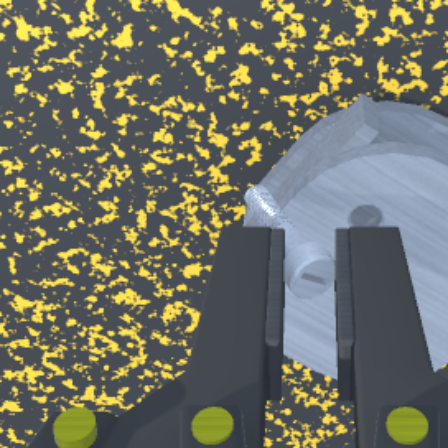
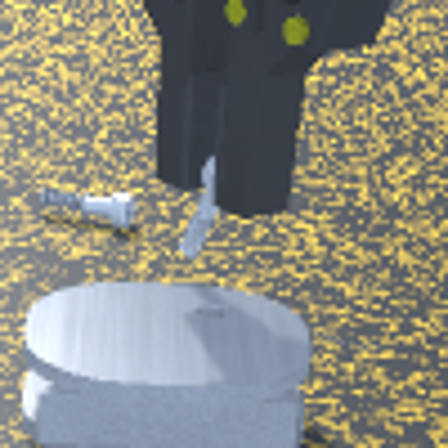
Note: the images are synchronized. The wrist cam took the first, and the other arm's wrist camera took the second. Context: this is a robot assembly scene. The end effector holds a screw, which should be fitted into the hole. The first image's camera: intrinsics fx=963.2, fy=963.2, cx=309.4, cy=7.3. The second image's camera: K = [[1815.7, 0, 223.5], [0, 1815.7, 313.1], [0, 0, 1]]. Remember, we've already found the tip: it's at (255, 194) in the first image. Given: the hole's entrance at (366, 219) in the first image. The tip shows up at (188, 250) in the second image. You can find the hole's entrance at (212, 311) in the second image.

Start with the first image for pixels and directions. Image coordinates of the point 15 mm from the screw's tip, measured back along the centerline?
(295, 251)
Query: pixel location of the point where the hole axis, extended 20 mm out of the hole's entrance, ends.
(373, 305)
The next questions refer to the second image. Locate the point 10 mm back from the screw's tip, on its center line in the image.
(206, 213)
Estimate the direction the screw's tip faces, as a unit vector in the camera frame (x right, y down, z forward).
[-0.34, 0.68, 0.65]
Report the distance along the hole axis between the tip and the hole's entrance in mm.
4.2 mm
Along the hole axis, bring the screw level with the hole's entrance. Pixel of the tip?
(187, 270)
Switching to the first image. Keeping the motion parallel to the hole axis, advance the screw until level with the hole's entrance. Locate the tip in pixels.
(256, 179)
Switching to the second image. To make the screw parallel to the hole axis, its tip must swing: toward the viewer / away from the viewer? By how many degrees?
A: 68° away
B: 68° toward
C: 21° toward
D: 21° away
C
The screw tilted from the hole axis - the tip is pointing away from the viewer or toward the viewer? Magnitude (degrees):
21° away
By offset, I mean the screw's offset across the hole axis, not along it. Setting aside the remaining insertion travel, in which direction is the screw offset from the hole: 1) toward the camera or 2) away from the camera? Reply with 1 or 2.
2
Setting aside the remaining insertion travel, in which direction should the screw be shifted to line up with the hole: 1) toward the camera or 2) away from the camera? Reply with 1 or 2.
1
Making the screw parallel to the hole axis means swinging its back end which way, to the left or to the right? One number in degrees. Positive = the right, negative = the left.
-16
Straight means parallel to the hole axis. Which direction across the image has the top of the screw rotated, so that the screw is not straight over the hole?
Right
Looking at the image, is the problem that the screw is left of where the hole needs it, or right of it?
It's left of it.
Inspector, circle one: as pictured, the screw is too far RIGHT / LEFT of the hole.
Left
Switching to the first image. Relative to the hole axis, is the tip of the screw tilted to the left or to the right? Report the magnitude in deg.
26° left
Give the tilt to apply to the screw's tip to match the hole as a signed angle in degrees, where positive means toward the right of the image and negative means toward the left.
+26°
